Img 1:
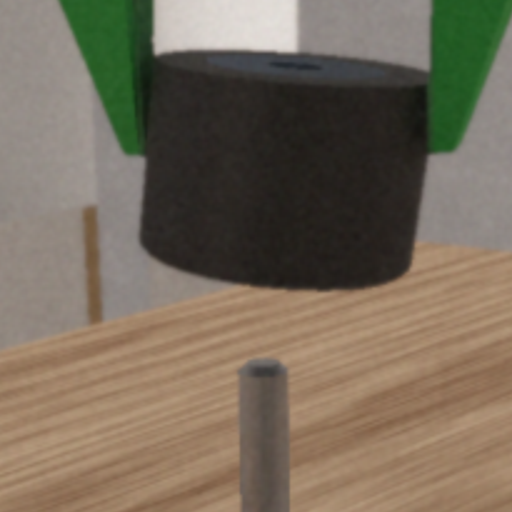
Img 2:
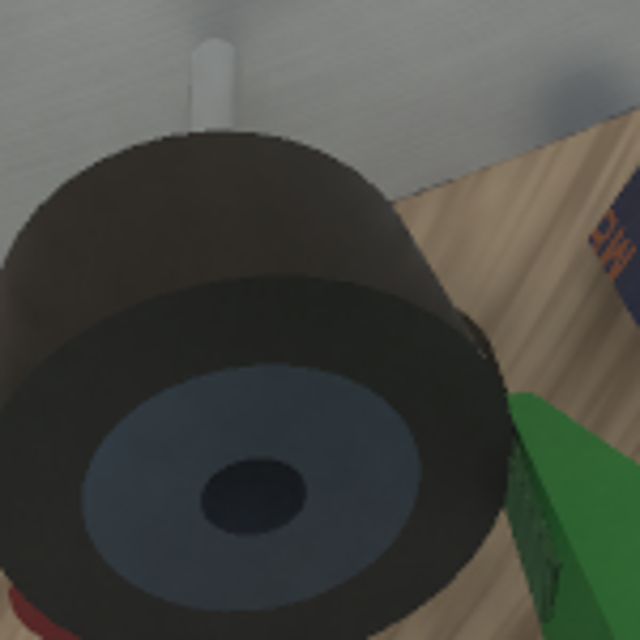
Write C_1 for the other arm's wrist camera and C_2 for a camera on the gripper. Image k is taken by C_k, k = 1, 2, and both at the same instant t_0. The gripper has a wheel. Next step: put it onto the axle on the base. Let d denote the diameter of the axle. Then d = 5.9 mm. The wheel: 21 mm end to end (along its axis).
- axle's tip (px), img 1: (263, 362)
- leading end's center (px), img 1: (272, 256)
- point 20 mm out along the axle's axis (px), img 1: (260, 189)
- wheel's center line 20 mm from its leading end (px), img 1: (293, 78)
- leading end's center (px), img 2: (210, 317)
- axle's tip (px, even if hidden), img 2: (205, 262)
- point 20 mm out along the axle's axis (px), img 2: (197, 398)
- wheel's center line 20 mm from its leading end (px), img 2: (250, 483)
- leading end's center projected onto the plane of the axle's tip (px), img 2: (213, 242)
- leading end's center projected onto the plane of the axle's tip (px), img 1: (273, 358)
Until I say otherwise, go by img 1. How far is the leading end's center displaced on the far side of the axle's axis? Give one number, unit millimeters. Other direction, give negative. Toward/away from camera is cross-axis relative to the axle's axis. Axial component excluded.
1.6
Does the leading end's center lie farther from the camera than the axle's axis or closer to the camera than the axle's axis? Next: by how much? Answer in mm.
farther, 1.6 mm
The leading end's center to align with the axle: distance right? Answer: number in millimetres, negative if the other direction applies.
-1.2
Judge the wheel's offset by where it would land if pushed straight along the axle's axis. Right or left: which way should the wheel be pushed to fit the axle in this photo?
It should be pushed to the left.
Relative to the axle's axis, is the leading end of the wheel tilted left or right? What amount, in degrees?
left, 7 degrees
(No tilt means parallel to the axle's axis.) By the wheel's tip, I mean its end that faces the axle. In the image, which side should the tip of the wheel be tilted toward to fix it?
Right
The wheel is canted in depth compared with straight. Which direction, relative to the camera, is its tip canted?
Away from the camera
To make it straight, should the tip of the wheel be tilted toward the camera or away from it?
The tip should be tilted 2° toward the camera.
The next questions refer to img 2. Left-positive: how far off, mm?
-0.6 mm
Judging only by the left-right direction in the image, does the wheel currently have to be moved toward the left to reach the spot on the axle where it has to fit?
Yes
